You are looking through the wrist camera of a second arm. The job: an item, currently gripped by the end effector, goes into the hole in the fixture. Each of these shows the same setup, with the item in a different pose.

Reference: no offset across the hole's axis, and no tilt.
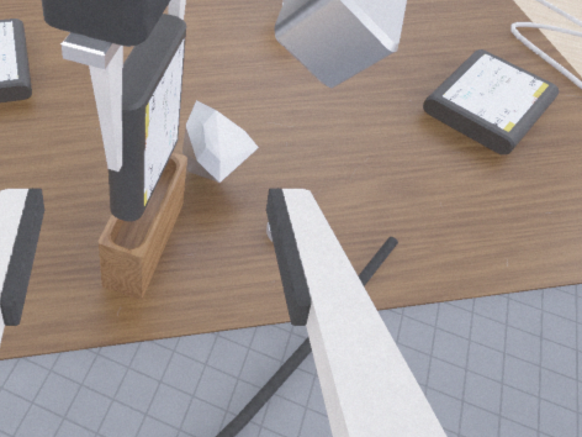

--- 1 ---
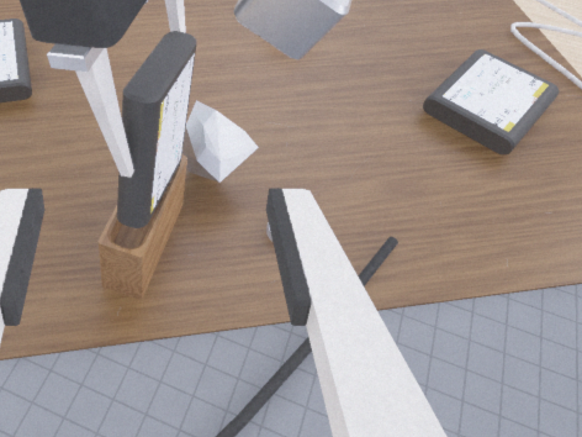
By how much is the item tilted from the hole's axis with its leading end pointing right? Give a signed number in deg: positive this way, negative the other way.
-2.8
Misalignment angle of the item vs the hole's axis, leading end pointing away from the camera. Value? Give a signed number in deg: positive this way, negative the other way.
-9.1
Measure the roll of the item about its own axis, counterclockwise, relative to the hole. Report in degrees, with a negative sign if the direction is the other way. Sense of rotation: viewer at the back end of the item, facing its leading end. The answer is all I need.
0.0
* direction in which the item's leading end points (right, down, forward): [-0.07, 0.76, 0.64]

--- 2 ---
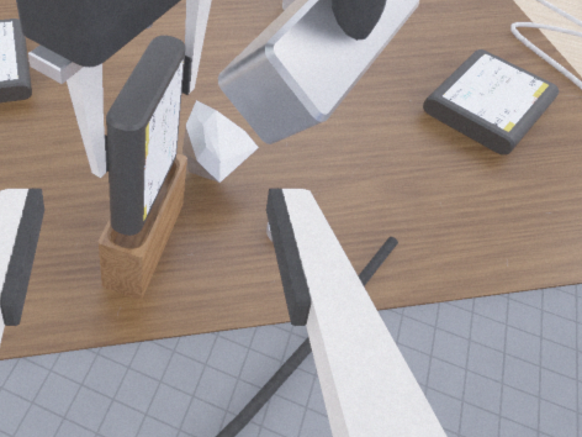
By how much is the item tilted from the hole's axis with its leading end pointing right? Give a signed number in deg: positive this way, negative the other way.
-0.3
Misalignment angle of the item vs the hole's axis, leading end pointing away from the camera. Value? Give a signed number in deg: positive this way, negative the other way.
-0.1
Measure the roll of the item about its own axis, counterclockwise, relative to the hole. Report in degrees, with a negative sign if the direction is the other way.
0.0
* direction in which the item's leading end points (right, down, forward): [-0.03, 0.66, 0.75]

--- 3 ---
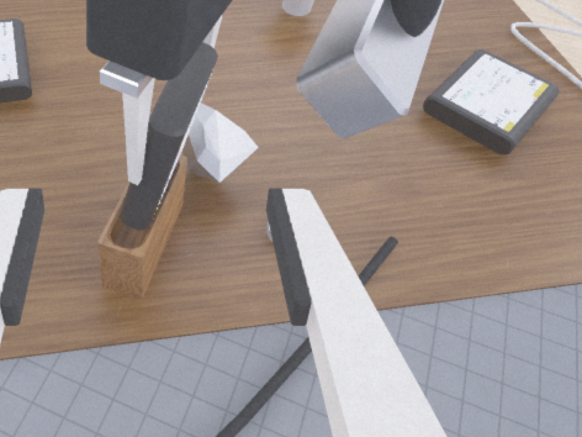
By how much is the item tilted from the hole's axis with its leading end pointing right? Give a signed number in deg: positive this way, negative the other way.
-10.7
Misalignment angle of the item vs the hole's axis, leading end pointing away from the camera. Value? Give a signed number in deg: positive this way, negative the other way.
2.5
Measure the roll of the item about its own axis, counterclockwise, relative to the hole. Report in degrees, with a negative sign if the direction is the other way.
1.7
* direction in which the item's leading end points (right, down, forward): [-0.21, 0.61, 0.77]

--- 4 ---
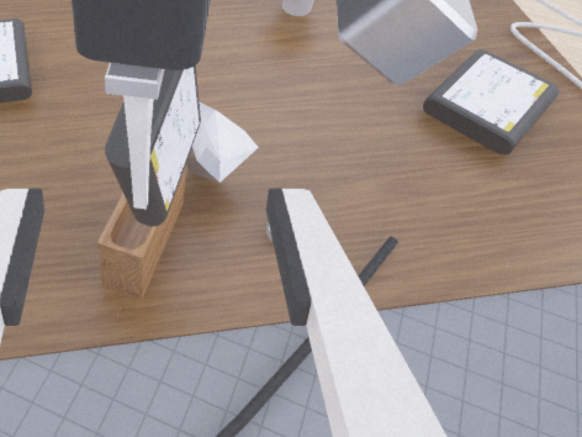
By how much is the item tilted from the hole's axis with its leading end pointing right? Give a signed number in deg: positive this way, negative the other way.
7.0
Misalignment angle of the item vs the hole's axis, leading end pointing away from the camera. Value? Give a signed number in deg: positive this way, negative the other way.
18.7
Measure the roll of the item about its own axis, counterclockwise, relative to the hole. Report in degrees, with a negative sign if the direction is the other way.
-0.1
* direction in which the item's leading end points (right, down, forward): [0.11, 0.38, 0.92]

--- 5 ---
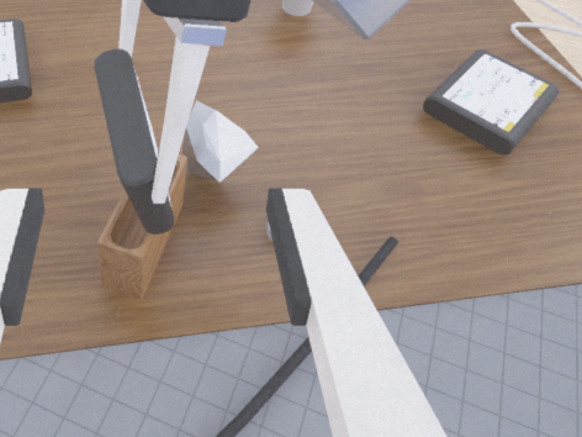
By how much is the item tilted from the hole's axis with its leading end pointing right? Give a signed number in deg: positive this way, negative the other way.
7.9
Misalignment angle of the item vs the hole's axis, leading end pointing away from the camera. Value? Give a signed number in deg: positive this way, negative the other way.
19.3
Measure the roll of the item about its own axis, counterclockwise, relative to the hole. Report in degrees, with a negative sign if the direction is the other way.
32.4
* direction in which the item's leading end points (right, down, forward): [0.12, 0.37, 0.92]

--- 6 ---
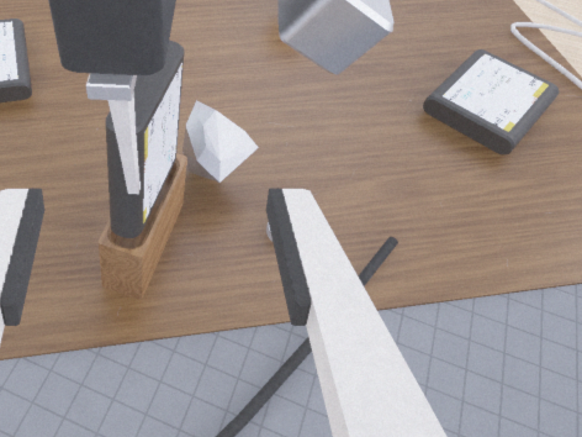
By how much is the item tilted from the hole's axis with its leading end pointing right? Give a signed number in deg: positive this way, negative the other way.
-0.1
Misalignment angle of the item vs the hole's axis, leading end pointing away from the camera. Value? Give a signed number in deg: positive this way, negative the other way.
-0.3
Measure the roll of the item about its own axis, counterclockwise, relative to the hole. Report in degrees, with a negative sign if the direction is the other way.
0.0
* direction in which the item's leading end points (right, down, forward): [-0.03, 0.66, 0.75]

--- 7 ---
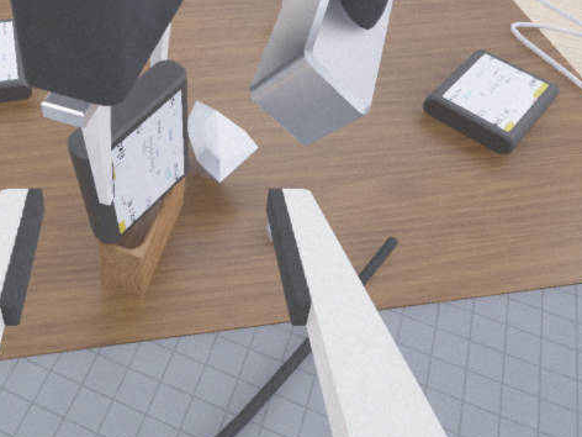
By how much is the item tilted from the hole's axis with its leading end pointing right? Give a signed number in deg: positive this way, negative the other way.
4.7
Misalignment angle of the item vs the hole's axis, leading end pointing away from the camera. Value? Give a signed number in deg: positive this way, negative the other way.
6.1
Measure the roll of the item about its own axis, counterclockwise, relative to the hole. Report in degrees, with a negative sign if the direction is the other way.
-22.3
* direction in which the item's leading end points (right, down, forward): [0.06, 0.57, 0.82]
